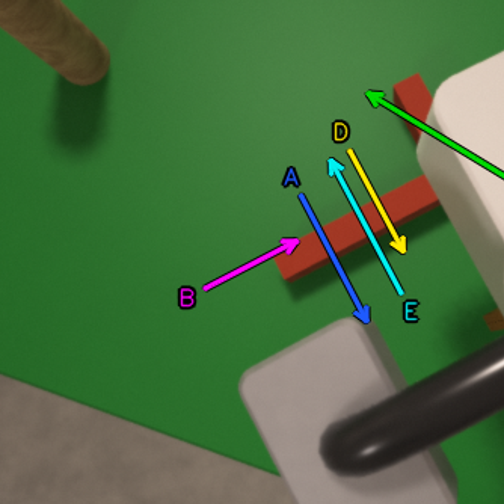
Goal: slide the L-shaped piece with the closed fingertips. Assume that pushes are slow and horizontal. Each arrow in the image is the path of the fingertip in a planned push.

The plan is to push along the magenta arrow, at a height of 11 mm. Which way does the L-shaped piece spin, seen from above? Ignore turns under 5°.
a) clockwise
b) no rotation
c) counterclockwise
b
